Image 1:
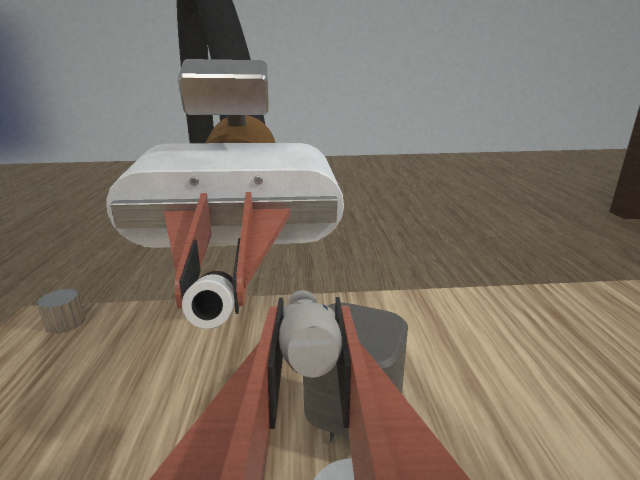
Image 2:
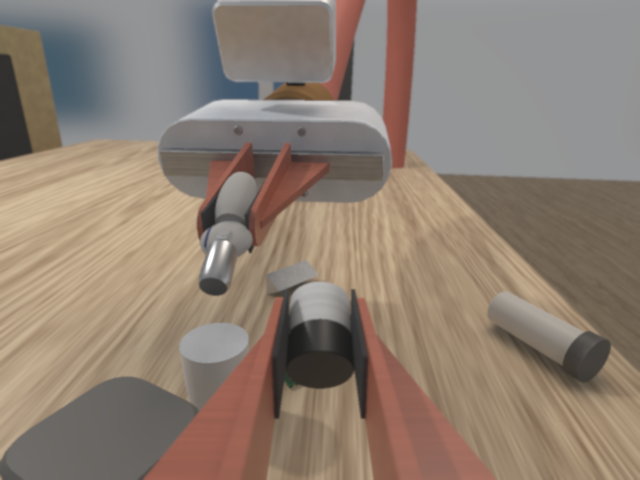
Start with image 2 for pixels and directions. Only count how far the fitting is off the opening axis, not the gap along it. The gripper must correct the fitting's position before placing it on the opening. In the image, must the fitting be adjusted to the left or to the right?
To the right
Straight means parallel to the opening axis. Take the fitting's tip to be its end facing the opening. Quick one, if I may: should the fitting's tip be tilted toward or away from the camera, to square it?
Toward
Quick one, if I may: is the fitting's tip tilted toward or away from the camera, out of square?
Away
